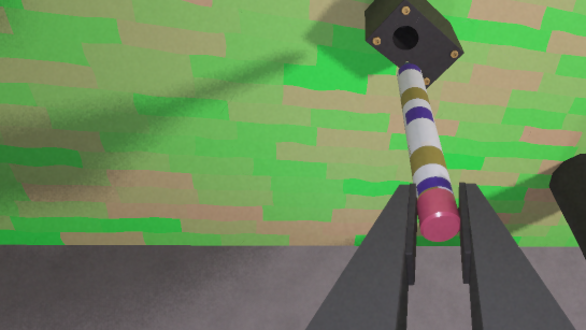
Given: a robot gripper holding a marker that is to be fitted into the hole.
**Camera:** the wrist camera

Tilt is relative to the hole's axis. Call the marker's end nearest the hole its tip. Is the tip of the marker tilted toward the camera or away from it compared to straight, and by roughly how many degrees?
Away from the camera, 2°
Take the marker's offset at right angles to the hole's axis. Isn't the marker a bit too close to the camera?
No
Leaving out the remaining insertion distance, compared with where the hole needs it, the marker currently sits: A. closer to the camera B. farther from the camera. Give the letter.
B
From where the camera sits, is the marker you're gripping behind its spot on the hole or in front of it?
Behind
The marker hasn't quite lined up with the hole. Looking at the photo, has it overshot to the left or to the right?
It has overshot to the left.
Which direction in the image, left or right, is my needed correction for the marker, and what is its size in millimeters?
Right, 2.5 mm
